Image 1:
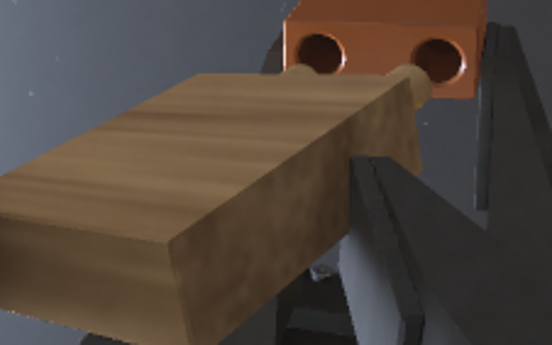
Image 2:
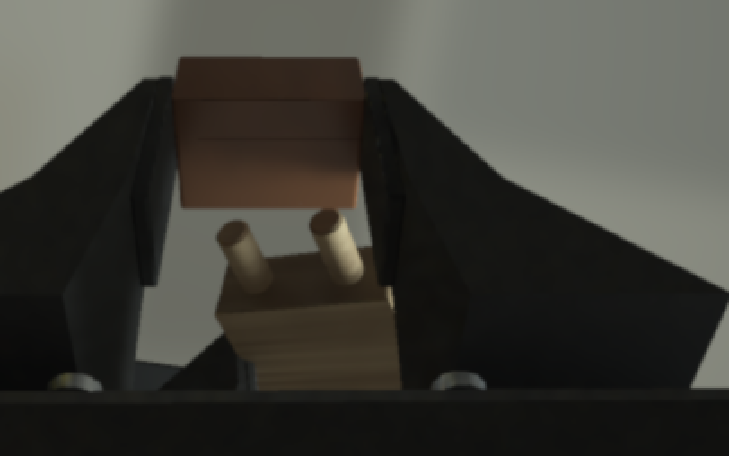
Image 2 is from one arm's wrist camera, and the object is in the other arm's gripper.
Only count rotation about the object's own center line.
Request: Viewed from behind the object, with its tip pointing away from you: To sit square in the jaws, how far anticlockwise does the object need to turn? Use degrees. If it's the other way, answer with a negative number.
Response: -14
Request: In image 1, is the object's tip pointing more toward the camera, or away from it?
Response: Away
